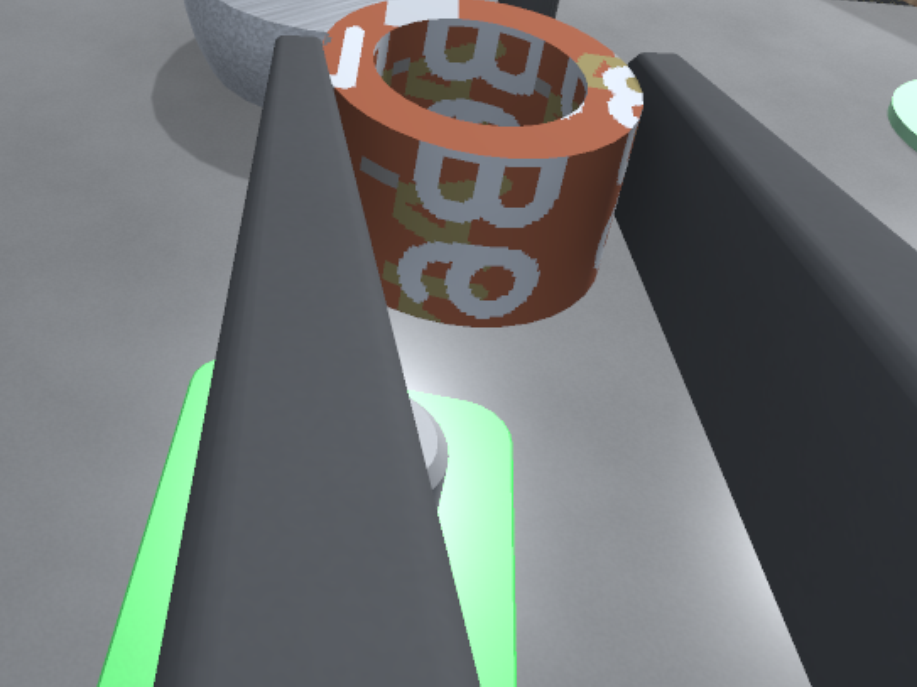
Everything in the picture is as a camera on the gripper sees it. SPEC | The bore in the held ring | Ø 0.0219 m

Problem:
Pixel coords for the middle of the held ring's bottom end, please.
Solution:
[448, 227]
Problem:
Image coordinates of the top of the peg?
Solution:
[369, 431]
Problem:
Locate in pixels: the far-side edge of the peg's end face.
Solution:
[378, 384]
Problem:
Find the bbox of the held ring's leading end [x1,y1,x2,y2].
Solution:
[301, 145, 598, 328]
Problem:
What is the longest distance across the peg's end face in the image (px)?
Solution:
138 px
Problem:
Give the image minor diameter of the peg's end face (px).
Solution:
100 px
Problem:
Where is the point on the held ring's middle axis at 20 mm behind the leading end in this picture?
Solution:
[478, 72]
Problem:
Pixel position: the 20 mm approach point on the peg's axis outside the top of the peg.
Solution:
[389, 315]
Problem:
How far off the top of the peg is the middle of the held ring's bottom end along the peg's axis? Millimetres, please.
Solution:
40.3 mm
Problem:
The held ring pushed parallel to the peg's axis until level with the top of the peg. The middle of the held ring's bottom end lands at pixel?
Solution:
[398, 482]
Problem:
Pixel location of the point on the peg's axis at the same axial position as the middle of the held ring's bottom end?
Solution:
[412, 183]
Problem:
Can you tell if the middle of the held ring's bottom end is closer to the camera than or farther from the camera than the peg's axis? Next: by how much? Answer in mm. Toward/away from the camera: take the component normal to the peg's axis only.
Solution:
closer, 7.3 mm
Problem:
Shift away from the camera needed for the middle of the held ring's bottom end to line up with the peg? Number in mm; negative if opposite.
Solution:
7.3
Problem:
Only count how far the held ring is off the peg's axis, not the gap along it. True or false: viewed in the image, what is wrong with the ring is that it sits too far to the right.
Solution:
True
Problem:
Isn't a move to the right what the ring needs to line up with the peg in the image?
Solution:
No
